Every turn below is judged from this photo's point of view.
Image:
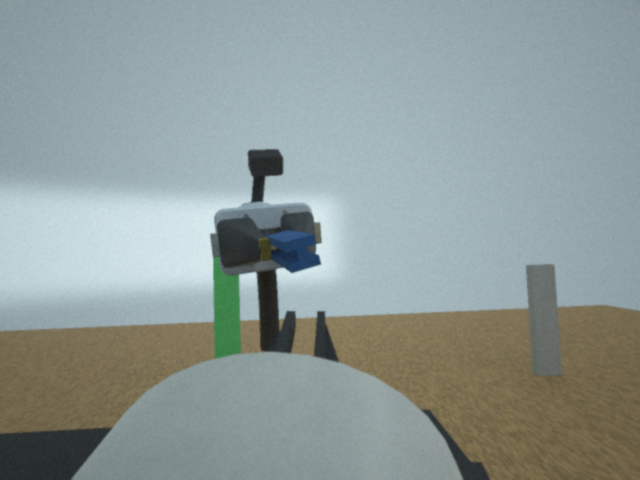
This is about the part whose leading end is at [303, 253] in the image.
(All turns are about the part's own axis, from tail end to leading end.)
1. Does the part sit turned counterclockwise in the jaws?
yes
